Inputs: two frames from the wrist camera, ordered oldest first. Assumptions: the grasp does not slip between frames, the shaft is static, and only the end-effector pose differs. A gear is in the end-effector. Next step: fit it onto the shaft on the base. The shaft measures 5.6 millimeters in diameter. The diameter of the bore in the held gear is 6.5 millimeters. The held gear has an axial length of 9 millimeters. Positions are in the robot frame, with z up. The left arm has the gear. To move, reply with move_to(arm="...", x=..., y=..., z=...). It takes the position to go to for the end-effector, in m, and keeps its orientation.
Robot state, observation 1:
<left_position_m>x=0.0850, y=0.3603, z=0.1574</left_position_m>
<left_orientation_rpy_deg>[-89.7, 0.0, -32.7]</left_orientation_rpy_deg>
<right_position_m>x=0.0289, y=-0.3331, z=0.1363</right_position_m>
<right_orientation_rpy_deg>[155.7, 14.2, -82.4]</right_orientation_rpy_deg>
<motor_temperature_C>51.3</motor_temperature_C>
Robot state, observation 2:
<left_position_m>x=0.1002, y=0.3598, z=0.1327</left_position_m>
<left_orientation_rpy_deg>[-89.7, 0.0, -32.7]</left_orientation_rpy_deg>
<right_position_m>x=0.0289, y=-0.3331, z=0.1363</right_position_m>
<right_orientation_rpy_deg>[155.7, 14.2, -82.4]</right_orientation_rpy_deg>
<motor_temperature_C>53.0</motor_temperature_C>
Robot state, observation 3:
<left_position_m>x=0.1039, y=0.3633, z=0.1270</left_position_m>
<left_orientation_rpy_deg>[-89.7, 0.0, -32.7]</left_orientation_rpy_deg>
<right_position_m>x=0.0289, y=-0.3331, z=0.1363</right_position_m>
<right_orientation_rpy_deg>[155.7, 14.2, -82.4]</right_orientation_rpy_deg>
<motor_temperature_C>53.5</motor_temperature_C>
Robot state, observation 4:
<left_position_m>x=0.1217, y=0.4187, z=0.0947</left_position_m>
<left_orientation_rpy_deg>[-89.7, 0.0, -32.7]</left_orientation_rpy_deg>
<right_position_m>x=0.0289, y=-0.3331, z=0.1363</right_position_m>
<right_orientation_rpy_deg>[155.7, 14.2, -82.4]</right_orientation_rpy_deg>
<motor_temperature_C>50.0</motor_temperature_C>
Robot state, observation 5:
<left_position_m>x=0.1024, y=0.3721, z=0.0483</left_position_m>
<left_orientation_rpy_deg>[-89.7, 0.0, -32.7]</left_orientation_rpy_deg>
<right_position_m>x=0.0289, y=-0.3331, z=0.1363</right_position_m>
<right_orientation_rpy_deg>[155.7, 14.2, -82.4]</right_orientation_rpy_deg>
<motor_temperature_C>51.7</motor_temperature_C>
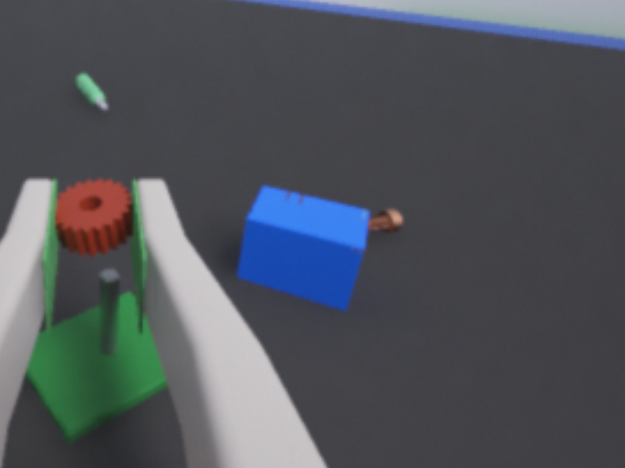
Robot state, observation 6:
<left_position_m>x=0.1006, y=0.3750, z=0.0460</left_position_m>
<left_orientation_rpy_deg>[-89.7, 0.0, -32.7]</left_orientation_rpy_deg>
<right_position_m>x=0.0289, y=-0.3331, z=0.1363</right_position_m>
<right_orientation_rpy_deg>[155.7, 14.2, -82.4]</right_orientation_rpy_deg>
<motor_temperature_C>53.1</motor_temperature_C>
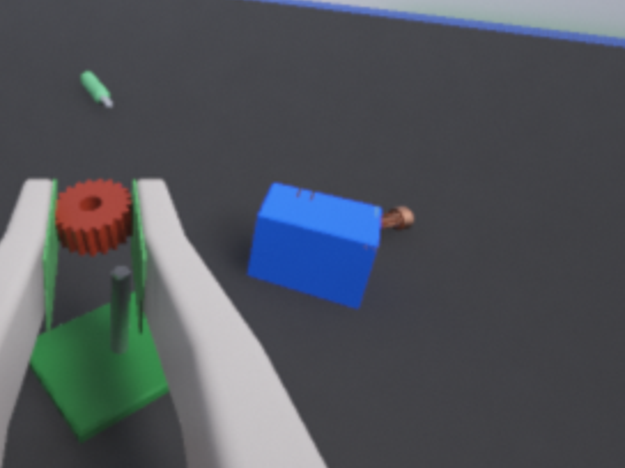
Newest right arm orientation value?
[155.7, 14.2, -82.4]
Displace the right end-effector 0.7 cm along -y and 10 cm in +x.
move_to(arm="right", x=0.1289, y=-0.3401, z=0.1363)
